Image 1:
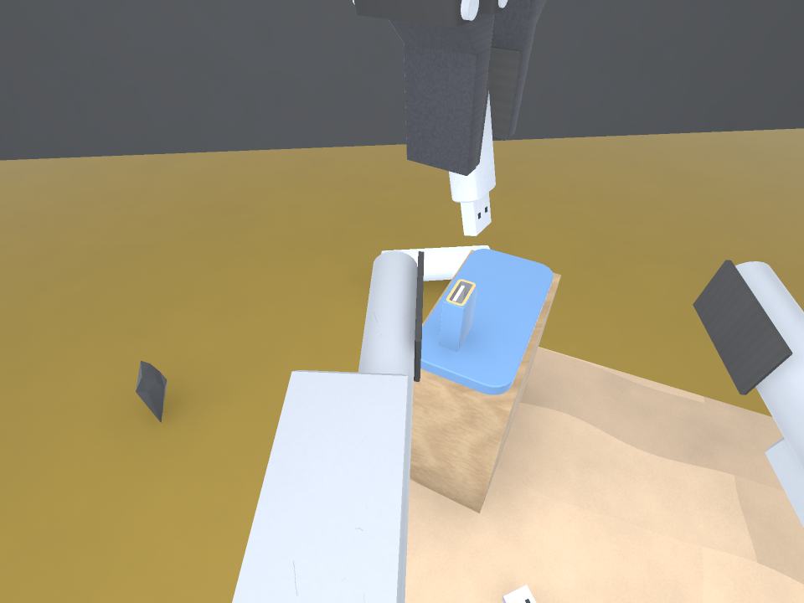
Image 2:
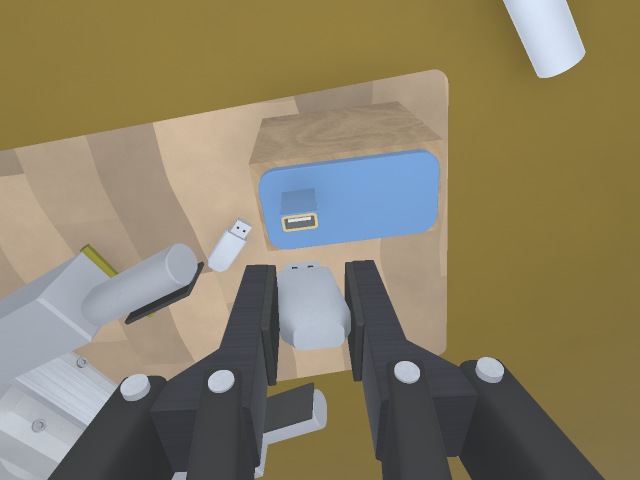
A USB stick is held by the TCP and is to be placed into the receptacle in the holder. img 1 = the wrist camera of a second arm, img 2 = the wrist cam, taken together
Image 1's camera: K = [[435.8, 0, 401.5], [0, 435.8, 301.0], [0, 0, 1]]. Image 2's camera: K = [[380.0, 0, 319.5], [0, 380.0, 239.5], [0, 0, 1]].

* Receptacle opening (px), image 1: [461, 292]
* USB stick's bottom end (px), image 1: [477, 228]
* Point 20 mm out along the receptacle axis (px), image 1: [466, 248]
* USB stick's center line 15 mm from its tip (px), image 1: [473, 184]
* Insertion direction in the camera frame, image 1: [-0.01, 0.74, 0.67]
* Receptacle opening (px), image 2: [299, 222]
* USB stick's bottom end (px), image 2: [301, 267]
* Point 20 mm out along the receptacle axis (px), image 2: [300, 247]
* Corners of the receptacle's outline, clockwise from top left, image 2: [283, 219], [314, 215], [315, 225], [285, 229]
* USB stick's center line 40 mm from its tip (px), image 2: [314, 319]
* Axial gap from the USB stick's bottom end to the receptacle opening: 28.8 mm
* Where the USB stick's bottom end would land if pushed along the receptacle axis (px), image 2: [300, 228]
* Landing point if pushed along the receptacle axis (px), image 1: [468, 294]

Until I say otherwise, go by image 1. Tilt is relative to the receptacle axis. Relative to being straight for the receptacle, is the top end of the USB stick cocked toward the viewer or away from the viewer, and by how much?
Away from the viewer, 10°

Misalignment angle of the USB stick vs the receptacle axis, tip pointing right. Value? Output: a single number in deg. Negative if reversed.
13

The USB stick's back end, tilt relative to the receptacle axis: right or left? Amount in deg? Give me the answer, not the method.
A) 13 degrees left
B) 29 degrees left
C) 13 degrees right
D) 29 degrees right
A

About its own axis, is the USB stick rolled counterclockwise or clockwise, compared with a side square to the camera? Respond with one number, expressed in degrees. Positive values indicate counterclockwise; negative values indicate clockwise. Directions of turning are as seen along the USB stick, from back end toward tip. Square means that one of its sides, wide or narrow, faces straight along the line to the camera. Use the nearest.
-27

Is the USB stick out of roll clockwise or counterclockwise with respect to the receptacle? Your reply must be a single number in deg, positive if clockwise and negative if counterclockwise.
5

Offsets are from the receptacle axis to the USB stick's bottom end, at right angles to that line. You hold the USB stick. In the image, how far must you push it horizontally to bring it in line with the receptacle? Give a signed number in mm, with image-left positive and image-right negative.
+2.8 mm

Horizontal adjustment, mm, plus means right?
-2.8 mm

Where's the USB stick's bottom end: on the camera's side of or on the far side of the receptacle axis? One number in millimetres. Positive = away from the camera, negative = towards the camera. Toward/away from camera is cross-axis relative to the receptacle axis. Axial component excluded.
-1.0

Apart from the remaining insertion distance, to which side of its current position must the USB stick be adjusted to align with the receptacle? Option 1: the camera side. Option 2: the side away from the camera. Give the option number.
2

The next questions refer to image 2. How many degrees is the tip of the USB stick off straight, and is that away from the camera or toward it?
15°, away from the camera

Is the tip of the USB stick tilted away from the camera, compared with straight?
Yes
